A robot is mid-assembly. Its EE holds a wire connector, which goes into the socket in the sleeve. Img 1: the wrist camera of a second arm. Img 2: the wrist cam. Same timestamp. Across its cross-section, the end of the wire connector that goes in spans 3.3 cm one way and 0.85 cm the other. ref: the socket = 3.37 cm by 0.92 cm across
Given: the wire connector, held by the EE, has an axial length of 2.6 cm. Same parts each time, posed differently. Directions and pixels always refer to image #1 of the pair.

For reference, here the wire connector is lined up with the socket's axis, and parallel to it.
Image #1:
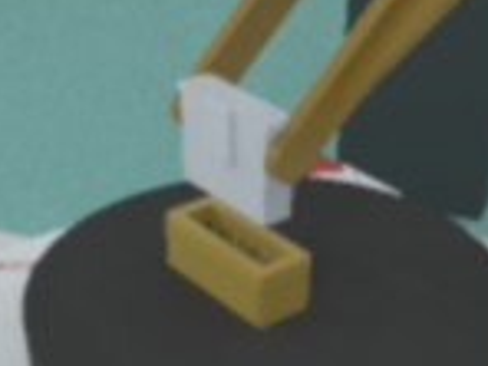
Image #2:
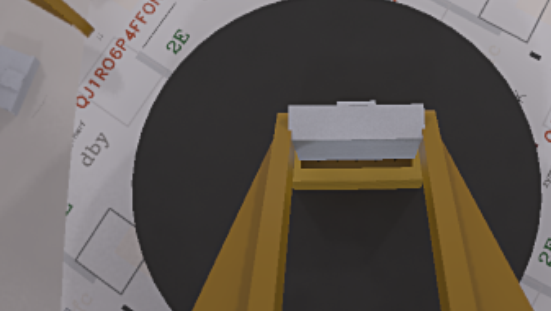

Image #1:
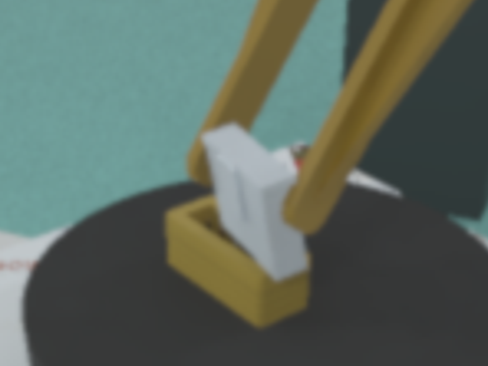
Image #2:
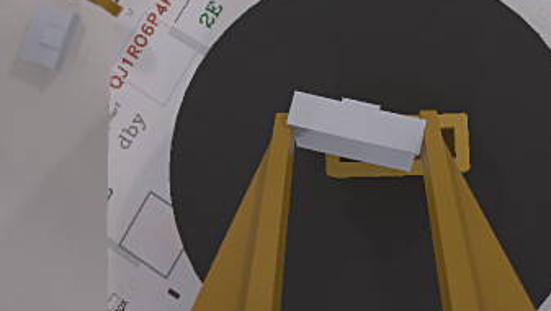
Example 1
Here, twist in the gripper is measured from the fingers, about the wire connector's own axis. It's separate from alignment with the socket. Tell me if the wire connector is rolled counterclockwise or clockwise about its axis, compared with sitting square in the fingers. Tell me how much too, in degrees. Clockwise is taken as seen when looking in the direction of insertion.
clockwise, 14.1°
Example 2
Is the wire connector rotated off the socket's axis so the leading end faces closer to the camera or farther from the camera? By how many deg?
farther, 1.7°
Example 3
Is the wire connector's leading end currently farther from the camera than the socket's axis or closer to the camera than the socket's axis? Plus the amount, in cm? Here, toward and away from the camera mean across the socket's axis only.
closer, 0.9 cm
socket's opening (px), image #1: (235, 233)
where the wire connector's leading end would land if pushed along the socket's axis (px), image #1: (263, 251)
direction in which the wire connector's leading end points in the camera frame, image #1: [0.18, 0.73, 0.66]

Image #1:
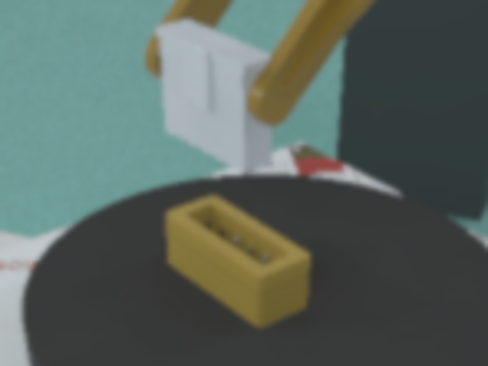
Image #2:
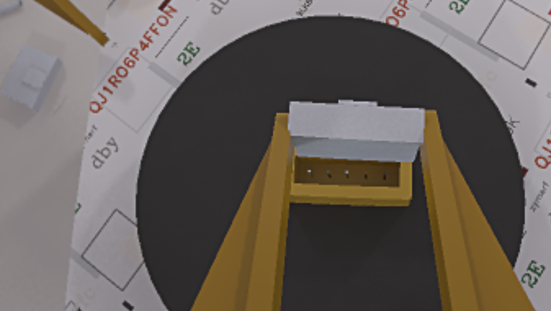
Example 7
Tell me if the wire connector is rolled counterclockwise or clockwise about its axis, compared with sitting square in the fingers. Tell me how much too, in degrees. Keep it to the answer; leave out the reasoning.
clockwise, 4.1°
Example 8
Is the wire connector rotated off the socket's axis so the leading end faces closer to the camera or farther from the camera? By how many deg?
closer, 1.3°
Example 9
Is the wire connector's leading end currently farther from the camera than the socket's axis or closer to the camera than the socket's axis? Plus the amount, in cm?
farther, 0.1 cm
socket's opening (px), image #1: (235, 233)
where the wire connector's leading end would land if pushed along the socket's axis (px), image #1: (218, 231)
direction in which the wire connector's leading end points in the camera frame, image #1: [0.02, 0.77, 0.64]
